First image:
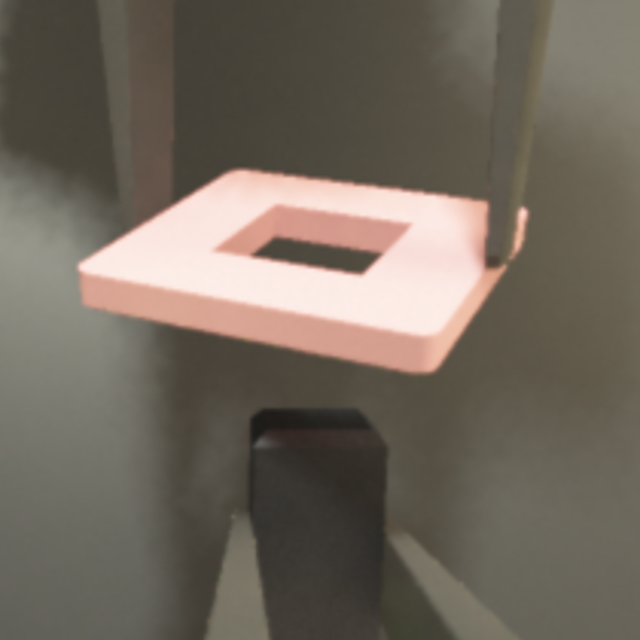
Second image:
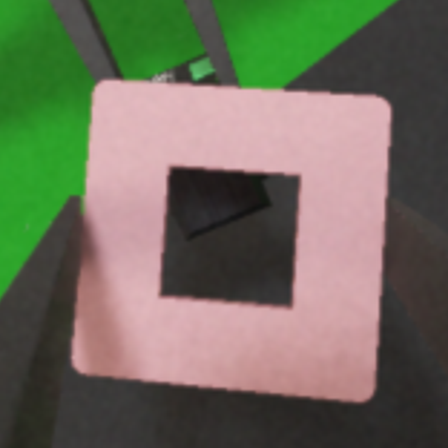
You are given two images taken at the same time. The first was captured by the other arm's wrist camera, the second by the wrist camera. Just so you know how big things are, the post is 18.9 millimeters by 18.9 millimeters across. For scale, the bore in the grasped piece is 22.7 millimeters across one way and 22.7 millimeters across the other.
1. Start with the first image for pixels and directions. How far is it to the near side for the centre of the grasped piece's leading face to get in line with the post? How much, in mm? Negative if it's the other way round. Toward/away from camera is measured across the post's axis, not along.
3.6
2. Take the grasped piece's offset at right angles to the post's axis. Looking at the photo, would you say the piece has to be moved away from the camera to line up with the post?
No
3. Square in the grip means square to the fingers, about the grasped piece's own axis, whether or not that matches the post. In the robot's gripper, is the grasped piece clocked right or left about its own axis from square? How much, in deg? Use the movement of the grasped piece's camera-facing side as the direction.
left, 4 degrees
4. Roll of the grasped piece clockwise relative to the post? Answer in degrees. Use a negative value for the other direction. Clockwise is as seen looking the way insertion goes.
27
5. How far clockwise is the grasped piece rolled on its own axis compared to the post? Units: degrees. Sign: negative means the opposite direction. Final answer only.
27
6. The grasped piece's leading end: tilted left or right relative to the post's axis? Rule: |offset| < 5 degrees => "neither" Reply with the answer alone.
neither
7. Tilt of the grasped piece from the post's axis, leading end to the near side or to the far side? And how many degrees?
far side, 18 degrees
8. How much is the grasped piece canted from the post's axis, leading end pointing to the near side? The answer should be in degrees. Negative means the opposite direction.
-18
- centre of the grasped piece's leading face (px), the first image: [313, 271]
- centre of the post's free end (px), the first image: [315, 418]
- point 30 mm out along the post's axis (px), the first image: [320, 211]
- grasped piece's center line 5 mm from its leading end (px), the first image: [315, 238]
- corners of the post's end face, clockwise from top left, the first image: [262, 408], [357, 408], [372, 429], [267, 429]
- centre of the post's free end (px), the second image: [211, 184]
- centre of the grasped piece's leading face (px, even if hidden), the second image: [230, 235]
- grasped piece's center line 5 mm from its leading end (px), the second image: [229, 236]
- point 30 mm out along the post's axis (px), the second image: [224, 233]
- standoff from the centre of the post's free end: 21.4 mm
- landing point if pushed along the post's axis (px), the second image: [220, 200]
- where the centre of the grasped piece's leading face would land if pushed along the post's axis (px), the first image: [310, 413]
